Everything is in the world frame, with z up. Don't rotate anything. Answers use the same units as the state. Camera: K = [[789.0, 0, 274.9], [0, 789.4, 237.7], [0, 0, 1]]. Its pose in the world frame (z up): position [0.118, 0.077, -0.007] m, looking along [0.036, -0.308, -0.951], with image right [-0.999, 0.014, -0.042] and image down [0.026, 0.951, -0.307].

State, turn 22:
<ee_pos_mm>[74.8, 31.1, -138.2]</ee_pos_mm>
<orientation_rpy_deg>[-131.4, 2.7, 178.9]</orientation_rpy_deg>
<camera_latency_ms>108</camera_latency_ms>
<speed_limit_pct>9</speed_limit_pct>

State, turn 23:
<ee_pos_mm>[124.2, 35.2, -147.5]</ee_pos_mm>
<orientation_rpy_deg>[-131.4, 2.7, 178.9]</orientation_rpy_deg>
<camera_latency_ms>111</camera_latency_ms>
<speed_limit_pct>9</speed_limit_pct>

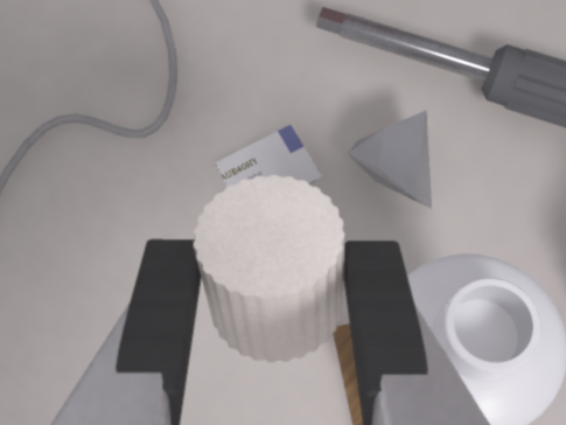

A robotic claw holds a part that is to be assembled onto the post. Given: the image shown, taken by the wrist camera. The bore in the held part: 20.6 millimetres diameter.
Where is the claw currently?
[124.2, 35.2, -147.5]

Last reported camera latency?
111 ms

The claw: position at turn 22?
[74.8, 31.1, -138.2]

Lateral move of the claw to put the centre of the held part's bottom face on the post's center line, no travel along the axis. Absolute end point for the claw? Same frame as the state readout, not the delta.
[79.6, 38.1, -147.5]
